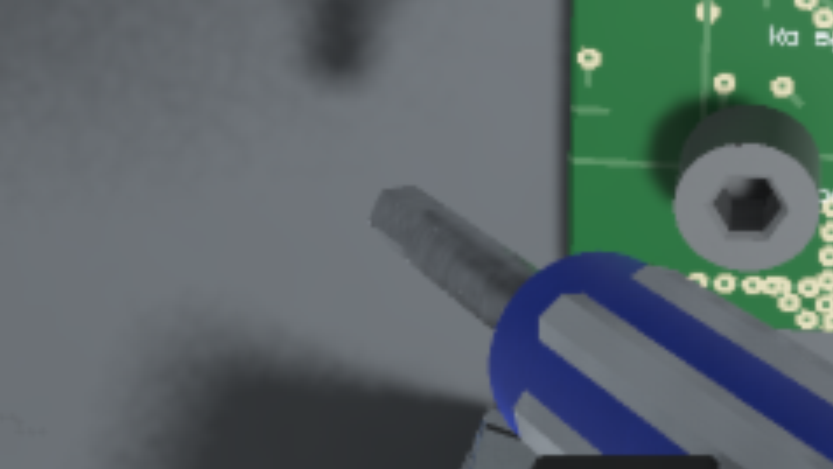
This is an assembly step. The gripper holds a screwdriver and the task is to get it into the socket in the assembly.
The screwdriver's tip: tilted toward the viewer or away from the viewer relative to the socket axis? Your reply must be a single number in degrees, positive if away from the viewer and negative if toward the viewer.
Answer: 21

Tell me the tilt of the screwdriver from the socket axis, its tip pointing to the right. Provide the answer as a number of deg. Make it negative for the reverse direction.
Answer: -22

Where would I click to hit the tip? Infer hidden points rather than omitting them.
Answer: (399,214)

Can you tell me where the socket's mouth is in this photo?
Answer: (747,207)

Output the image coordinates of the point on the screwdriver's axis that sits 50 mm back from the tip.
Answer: (625,380)

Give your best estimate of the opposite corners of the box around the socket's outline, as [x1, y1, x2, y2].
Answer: [714, 180, 780, 235]

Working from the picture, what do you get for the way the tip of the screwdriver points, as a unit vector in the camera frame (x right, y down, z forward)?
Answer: [-0.47, -0.14, 0.87]

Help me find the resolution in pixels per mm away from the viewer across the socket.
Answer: 10.3

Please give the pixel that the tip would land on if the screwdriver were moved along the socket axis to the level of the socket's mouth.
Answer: (420,152)

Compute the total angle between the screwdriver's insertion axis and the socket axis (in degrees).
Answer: 31°
